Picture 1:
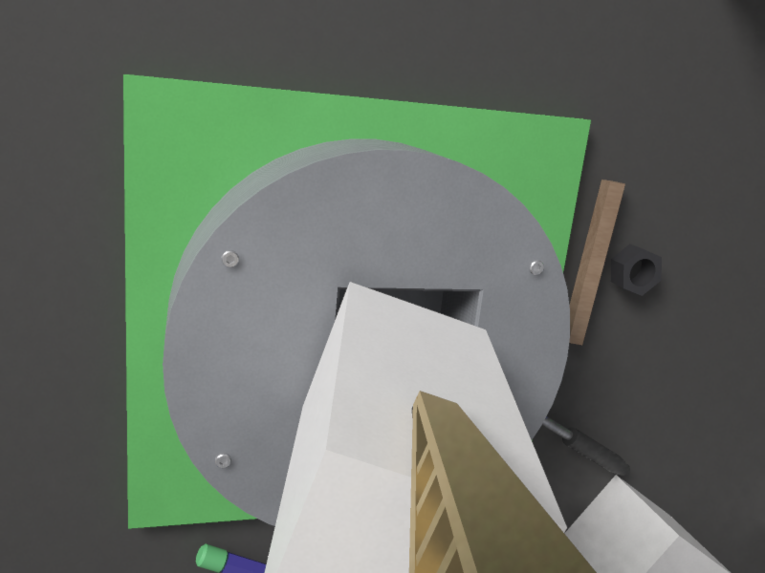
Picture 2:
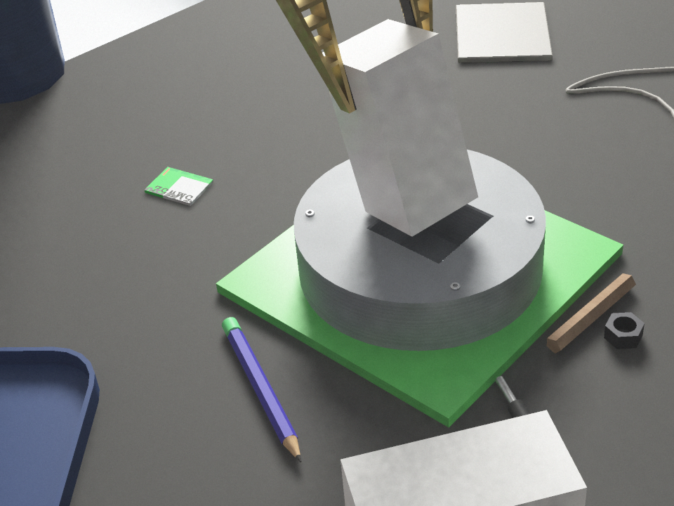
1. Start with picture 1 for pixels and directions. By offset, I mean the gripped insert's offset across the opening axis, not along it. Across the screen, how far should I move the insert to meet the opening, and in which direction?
6.0 mm to the right
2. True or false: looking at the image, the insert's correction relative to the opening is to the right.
True
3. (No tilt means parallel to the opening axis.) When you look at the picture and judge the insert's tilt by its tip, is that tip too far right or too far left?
The tip is too far right.
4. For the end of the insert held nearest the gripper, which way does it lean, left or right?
left
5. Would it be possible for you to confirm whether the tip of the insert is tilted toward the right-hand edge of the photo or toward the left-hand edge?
It is tilted toward the right-hand edge.
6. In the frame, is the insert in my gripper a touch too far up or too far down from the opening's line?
up
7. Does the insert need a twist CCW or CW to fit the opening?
It needs a 14.7° twist CCW.
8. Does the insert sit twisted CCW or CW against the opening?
It sits twisted 14.7° CW.
